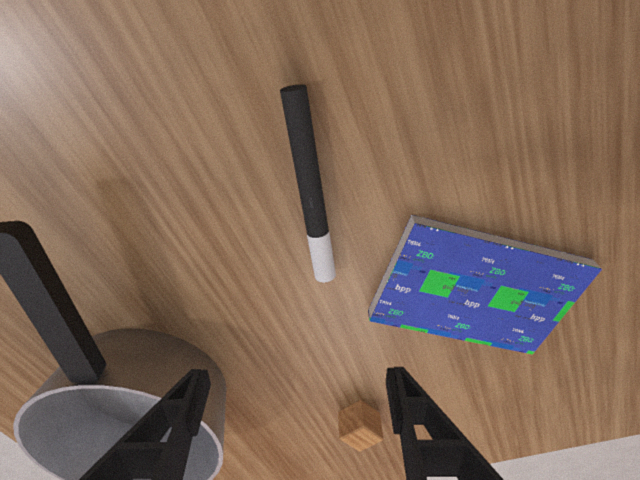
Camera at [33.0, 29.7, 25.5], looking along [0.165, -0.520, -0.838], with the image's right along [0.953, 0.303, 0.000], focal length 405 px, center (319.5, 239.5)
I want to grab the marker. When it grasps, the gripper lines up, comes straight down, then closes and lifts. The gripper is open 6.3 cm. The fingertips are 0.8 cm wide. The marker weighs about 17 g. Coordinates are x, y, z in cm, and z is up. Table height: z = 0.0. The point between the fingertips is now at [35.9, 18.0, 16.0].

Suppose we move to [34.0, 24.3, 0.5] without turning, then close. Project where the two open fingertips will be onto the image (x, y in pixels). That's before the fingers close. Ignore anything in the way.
[254, 86] and [361, 84]

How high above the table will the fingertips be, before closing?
0.5 cm

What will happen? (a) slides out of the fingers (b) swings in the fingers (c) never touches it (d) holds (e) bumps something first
d
